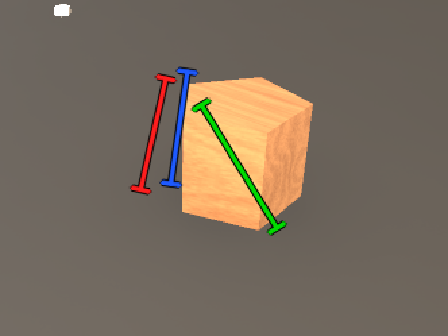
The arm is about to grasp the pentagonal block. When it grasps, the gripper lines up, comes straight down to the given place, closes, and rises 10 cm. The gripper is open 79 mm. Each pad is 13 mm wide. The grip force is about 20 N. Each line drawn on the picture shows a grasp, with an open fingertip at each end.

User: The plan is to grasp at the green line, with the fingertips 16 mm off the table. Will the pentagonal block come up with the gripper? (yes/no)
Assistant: yes
